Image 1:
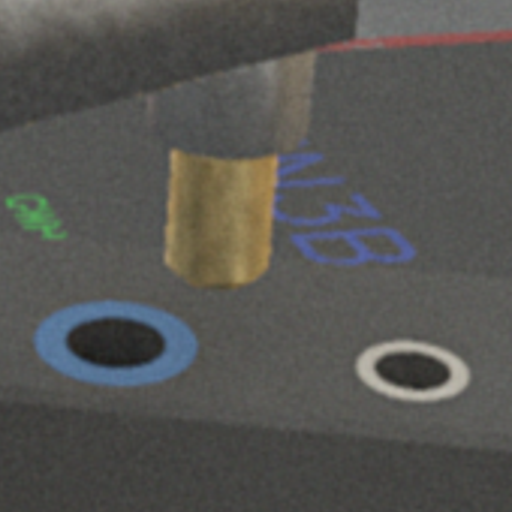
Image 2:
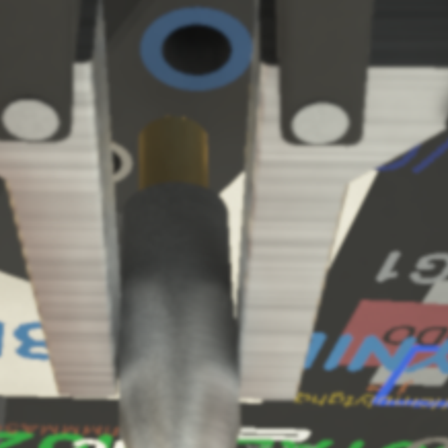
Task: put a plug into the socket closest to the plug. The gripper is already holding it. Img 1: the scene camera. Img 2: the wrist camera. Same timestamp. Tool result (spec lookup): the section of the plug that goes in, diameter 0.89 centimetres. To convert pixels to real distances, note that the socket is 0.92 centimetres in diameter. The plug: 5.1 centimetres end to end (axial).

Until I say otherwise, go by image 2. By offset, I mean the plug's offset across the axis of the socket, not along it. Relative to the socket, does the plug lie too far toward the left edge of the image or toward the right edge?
It lies too far toward the left edge.
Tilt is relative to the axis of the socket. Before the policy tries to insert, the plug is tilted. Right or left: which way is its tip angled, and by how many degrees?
Left, 2 degrees
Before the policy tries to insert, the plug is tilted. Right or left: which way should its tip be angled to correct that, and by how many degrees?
Right, 2 degrees
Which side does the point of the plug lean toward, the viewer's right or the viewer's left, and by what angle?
The viewer's left, 2°
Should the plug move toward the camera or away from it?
toward
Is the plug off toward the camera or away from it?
away
